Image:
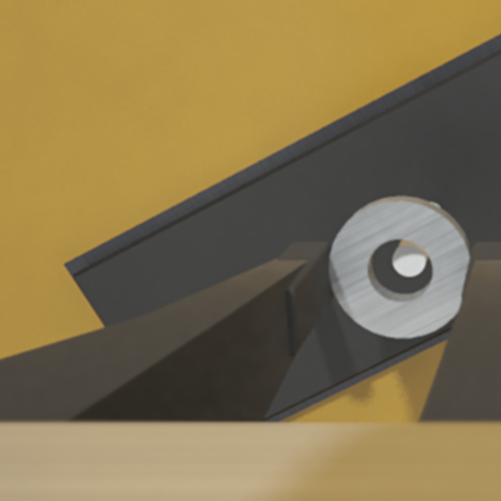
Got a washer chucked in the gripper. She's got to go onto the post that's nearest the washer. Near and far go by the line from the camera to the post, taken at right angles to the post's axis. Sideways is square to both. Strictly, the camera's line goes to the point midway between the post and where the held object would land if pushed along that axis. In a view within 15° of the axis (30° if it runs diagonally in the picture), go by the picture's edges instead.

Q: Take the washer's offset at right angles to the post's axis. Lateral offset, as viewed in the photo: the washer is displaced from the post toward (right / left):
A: Left
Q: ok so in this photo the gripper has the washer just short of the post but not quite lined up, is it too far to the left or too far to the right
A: too far to the left
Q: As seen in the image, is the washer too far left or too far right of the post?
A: Too far left
